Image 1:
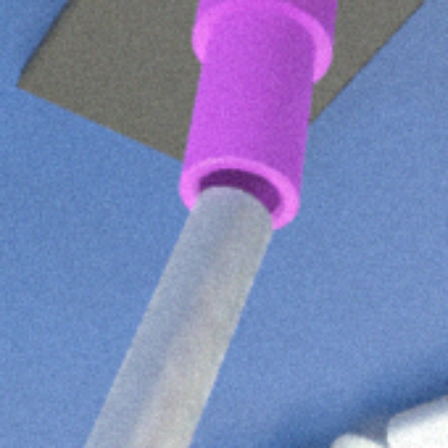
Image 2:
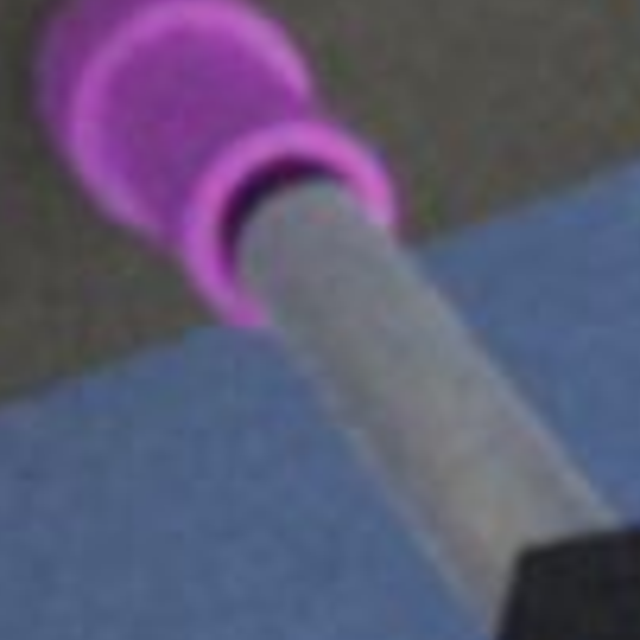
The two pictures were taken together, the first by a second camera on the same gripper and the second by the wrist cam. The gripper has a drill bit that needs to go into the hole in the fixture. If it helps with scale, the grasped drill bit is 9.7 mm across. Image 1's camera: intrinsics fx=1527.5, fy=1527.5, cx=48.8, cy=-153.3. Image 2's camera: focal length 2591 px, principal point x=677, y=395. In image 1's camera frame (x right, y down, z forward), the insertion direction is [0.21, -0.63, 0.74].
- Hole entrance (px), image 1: x=238, y=198
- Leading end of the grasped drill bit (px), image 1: x=236, y=210
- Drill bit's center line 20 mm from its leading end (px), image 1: x=181, y=341
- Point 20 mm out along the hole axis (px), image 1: x=216, y=343
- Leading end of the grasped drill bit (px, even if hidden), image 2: x=301, y=239
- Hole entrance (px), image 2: x=293, y=230
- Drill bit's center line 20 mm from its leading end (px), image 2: x=420, y=401
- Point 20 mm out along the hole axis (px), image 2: x=391, y=339
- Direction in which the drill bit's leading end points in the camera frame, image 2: [-0.47, -0.53, 0.70]
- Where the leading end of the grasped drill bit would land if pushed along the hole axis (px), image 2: x=293, y=230
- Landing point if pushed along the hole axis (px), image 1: x=238, y=198
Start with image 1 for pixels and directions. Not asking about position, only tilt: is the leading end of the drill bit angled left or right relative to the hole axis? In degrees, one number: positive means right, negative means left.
+11
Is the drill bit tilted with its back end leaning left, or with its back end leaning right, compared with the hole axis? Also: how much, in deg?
11° left
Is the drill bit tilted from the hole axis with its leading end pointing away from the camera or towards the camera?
Away
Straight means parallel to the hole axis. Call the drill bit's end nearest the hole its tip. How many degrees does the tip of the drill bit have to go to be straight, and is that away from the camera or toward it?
3°, toward the camera
